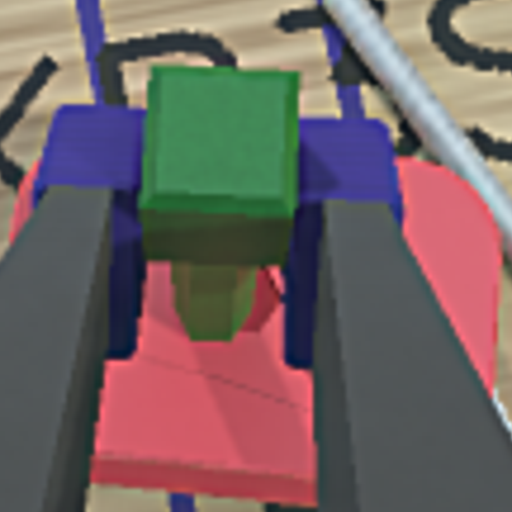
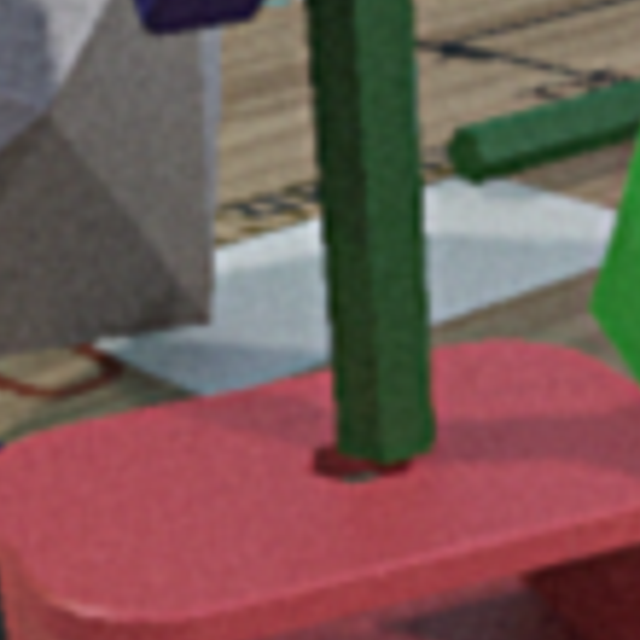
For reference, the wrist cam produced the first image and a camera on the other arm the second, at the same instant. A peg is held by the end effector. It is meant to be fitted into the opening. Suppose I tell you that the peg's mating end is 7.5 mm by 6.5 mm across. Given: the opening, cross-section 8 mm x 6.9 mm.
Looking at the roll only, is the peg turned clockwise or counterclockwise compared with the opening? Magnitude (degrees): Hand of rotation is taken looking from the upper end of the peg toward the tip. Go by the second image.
Counterclockwise, 2.8°
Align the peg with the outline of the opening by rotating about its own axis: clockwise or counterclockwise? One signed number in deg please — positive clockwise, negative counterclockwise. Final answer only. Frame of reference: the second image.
+2.8
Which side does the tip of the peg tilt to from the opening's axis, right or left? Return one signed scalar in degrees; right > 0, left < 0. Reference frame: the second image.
0.0
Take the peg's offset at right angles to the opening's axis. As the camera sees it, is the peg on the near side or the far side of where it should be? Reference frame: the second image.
the far side
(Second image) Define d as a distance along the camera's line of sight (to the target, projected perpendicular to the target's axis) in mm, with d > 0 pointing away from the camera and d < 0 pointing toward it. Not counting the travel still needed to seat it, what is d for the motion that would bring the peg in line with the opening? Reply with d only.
-2
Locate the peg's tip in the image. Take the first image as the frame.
[212, 308]
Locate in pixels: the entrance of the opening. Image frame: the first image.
[241, 295]
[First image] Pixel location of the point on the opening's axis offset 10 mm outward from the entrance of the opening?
[244, 269]
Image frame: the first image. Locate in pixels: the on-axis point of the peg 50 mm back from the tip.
[220, 146]
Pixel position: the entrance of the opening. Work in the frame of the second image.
[360, 459]
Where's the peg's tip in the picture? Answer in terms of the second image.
[387, 441]
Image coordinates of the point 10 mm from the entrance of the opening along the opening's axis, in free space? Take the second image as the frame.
[350, 317]
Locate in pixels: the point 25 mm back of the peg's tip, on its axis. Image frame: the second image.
[364, 72]
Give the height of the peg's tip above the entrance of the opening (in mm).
0 mm
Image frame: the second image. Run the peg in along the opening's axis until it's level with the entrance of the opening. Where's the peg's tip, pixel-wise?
[387, 443]
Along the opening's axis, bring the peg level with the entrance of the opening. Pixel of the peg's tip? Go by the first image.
[212, 308]
